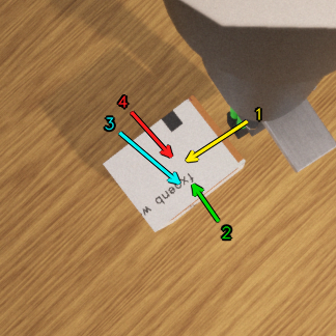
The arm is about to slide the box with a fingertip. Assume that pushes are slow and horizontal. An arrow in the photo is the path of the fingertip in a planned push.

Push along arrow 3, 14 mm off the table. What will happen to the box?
It slides, and turns counterclockwise by about 25° (seen from above).
